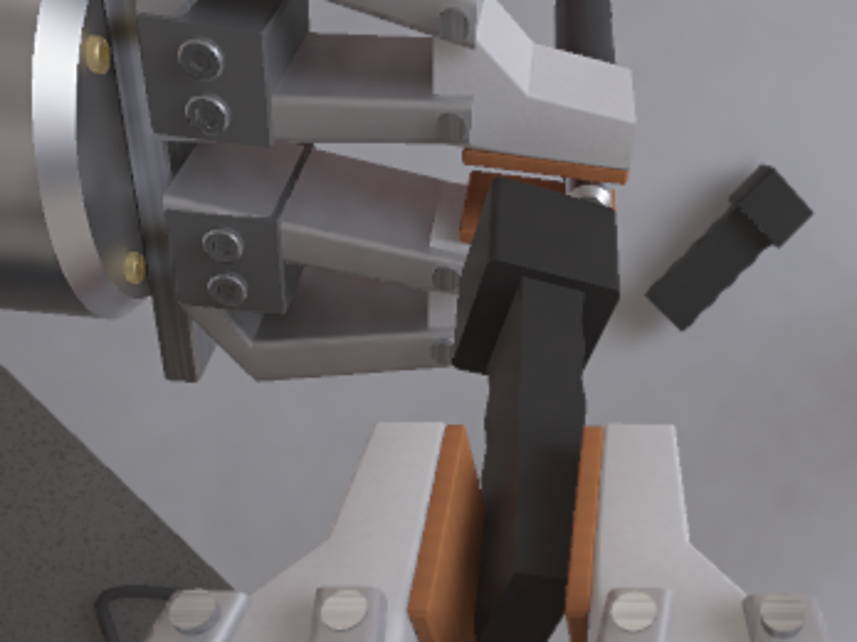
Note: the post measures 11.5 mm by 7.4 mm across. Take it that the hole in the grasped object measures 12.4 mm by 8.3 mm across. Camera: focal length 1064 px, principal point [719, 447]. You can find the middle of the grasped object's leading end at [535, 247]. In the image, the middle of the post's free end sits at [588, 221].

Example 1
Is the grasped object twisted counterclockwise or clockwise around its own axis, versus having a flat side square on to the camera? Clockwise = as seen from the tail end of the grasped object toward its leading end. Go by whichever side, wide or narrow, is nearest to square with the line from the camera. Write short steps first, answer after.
Across its leading end, its midline runs from [474, 231] to [594, 262]
Square to the camera, that would run from [472, 243] to [597, 250]
So it's rolled about 15° clockwise
Answer: clockwise
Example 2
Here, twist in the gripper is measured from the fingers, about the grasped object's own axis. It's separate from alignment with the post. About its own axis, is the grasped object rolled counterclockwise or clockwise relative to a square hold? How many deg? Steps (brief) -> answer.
Across its leading end, its midline runs from [474, 231] to [594, 262]
Square in the fingers, that would run from [473, 250] to [597, 244]
So it's rolled about 23° clockwise
Answer: clockwise, 23°
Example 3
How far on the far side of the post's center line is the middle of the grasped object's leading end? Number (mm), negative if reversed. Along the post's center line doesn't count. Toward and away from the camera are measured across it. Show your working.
Leading end at [535, 247], post at [588, 221]
Gap along the axis ≈ 9.5 mm
Pushed straight on, it lands at [537, 218]
Its miss has a component of 0.3 px toward the camera
Scale that way ≈ 5.6 px/mm
Offset = 0.3 / 5.6 = 0.1 mm
Answer: -0.1
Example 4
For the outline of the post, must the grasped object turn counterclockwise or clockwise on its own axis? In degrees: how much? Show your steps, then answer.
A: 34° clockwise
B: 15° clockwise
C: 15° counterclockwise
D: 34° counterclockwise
Across its leading end, its midline runs from [474, 231] to [594, 262]
Matched to the post, that would run from [472, 243] to [597, 250]
So it's rolled about 15° clockwise
Answer: C
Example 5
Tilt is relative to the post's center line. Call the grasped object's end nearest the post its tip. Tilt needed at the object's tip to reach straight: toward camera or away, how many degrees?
Away, 13°
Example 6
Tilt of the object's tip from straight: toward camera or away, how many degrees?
Toward, 13°
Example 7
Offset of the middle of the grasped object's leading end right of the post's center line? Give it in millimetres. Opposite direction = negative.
-8.2
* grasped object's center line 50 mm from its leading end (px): [530, 514]
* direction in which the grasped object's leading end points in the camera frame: [-0.09, -0.79, 0.61]
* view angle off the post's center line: 27°
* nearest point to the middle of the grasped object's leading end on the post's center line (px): [589, 249]
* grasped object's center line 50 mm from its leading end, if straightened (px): [525, 452]
